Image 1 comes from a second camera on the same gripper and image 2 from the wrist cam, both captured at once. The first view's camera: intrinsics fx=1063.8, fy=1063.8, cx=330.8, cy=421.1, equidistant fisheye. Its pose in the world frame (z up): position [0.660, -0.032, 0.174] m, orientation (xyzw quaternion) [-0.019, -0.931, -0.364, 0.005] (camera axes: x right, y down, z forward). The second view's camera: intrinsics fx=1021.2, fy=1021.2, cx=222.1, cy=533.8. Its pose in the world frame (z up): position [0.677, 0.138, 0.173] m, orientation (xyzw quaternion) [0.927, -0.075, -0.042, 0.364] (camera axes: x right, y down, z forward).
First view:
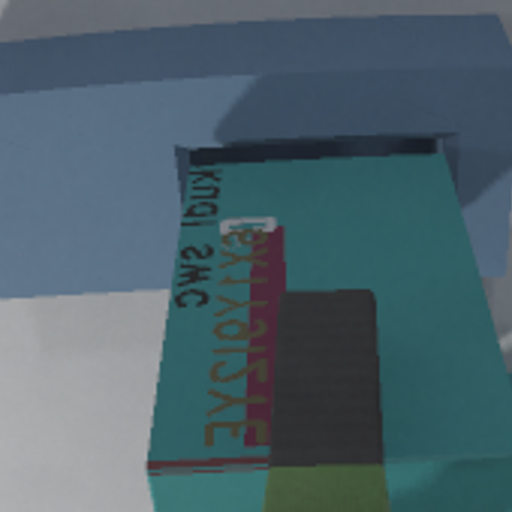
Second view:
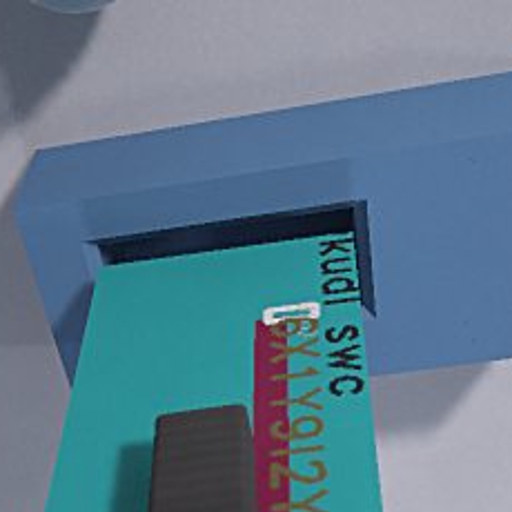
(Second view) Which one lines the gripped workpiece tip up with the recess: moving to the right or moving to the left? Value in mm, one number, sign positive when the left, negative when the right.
0.1

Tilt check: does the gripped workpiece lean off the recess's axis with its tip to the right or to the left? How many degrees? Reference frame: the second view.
1° right

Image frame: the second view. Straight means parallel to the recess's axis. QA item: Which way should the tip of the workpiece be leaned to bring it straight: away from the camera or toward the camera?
The tip should be leaned 2° away from the camera.

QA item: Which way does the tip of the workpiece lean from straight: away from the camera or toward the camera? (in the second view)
The tip leans 2° toward the camera.
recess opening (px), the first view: (319, 194)
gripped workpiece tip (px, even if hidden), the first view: (319, 202)
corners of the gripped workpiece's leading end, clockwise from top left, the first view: (193, 167), (441, 155), (439, 238), (202, 249)
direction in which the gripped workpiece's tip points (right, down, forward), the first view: [-0.04, -0.65, 0.76]
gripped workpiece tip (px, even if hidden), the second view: (232, 292)
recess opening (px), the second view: (232, 281)
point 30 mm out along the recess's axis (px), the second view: (228, 387)
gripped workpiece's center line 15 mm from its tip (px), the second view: (229, 347)
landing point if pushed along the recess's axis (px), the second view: (232, 283)
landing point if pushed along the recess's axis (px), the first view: (319, 193)
